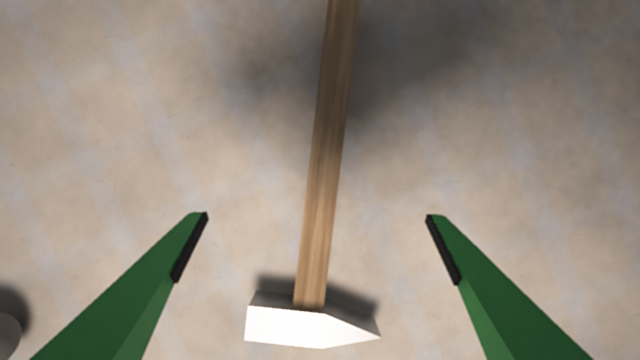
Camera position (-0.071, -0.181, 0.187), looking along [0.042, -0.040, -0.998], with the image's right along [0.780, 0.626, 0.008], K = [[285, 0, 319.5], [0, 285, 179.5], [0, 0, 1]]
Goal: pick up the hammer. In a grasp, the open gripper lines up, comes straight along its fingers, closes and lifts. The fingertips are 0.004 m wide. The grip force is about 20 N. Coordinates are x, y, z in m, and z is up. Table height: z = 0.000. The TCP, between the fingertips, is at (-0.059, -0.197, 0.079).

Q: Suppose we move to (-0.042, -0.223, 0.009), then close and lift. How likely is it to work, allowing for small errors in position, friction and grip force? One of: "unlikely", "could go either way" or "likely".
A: likely

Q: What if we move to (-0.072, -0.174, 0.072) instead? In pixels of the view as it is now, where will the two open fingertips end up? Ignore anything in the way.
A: (222, 149) and (428, 151)

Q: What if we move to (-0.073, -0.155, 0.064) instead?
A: (255, 112) and (448, 114)

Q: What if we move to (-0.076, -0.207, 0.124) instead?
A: (45, 241) and (412, 244)

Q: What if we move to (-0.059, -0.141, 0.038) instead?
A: (304, 117) and (463, 119)

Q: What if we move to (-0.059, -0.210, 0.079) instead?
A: (186, 242) and (402, 244)

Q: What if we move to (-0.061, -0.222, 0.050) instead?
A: (196, 241) and (366, 243)

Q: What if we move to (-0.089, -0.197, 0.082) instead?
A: (140, 165) and (365, 167)
